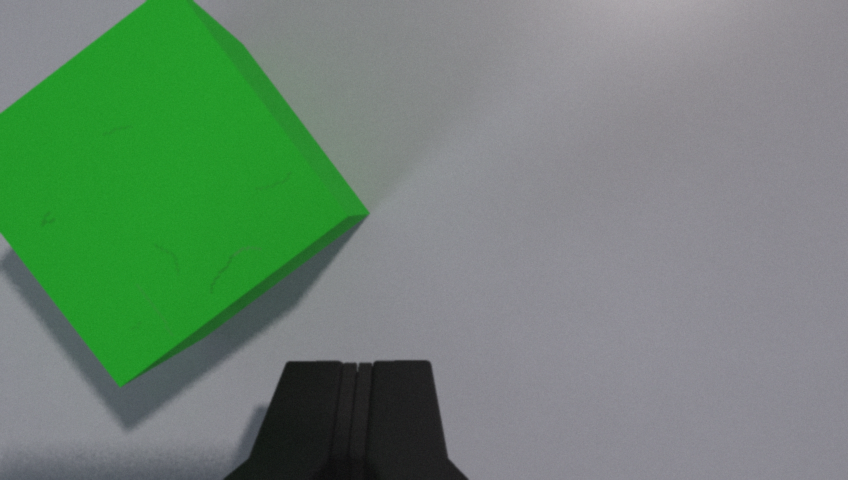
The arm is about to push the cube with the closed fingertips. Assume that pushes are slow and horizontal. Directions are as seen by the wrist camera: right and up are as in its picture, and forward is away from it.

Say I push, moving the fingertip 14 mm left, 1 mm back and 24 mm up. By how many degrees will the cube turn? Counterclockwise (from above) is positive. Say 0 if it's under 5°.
6
